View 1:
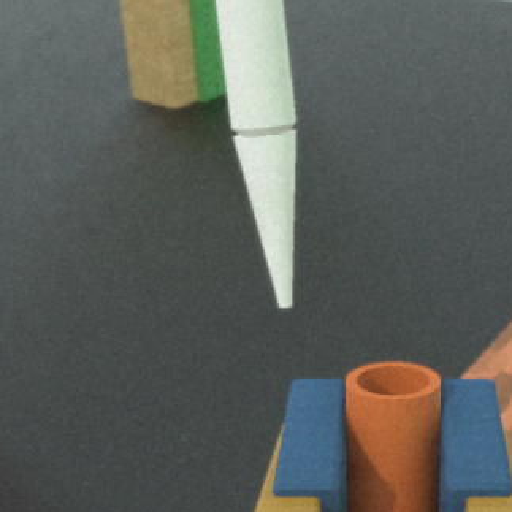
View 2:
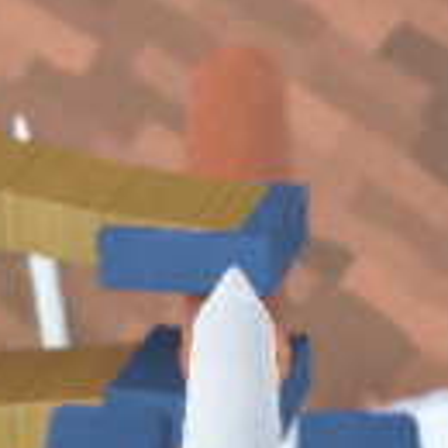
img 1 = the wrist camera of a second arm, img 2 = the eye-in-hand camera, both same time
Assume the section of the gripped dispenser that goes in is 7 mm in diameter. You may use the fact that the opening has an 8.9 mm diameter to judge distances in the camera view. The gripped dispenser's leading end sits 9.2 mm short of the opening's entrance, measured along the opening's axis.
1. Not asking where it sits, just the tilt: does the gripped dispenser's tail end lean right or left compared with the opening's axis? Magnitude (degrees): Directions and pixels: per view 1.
5° left
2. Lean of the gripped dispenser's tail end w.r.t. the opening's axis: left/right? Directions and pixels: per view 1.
Left
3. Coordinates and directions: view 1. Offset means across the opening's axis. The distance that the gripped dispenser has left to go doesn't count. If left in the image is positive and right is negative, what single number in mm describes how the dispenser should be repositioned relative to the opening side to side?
-12.6 mm
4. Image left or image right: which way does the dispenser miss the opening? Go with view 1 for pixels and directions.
Image left
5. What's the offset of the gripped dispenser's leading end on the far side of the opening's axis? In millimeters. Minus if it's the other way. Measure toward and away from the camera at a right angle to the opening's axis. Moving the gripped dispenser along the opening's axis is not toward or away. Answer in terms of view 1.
1.1
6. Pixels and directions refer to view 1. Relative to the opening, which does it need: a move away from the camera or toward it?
toward
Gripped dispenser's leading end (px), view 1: x=285, y=306
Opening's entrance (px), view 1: x=393, y=380
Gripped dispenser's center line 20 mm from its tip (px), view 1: x=265, y=137
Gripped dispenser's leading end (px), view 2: x=234, y=273
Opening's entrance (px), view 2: x=234, y=358
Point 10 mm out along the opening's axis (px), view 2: x=234, y=395
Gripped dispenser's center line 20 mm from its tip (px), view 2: x=233, y=330
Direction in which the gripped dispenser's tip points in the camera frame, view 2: [0.04, -0.14, 0.99]
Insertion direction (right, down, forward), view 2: [0.04, -0.23, 0.97]
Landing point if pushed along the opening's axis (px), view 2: x=234, y=244
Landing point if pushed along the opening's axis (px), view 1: x=287, y=379
